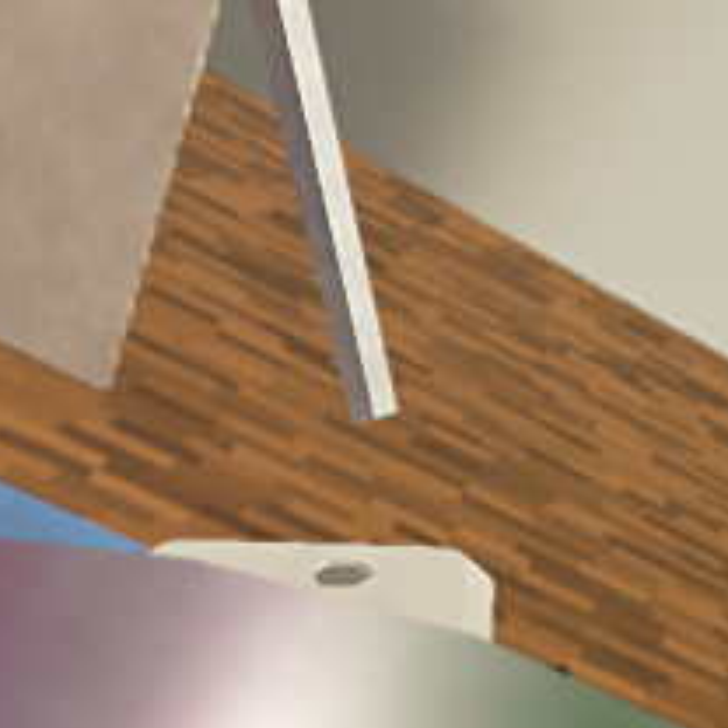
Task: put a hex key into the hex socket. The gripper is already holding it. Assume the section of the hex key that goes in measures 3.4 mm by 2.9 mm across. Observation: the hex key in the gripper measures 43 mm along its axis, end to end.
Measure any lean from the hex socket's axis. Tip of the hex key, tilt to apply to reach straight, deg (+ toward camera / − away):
-9°

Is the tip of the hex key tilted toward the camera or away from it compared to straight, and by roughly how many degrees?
Toward the camera, 9°

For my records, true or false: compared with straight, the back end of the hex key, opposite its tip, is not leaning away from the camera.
False

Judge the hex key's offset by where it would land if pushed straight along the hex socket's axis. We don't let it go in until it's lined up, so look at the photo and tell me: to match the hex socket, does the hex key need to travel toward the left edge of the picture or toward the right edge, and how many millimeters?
Toward the left edge, 3 mm

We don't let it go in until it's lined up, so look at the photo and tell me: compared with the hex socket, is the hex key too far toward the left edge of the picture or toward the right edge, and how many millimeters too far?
Toward the right edge, 3 mm

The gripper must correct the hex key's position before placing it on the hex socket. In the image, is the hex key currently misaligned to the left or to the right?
To the right

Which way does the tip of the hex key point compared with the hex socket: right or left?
Right

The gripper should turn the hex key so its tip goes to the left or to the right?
So the tip goes to the left.
